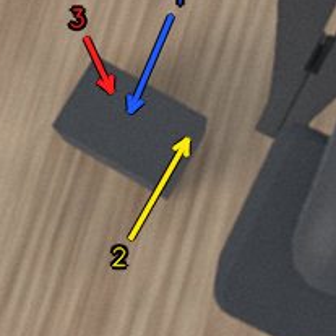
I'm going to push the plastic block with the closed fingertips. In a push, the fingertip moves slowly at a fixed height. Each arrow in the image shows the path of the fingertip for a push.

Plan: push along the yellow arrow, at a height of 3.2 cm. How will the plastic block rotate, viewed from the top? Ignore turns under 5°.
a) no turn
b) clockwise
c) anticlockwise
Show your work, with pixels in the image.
The push goes from [130, 238] to [187, 139].
In the image, it goes mostly up.
The center of mass is at [132, 130].
The push's line passes right of the center of mass.
Pushing up, right of the center of mass, turns it counterclockwise.
Answer: c
